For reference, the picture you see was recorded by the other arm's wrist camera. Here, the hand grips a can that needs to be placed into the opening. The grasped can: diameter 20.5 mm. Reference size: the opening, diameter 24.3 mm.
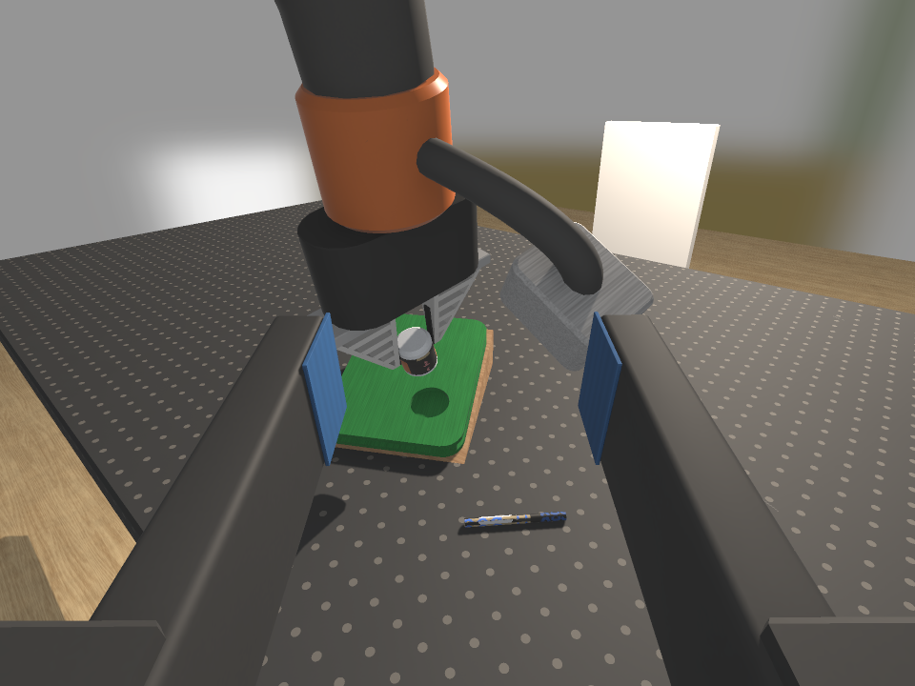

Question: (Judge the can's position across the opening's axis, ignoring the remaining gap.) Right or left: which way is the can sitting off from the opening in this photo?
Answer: left
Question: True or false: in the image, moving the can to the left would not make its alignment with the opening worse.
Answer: False
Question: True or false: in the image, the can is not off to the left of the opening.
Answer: False
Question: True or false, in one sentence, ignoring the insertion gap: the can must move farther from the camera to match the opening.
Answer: False, it must not move farther from the camera.
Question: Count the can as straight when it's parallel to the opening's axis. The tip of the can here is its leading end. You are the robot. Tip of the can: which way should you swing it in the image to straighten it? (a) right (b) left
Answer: b
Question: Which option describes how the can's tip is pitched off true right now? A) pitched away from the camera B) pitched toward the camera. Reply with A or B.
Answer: A
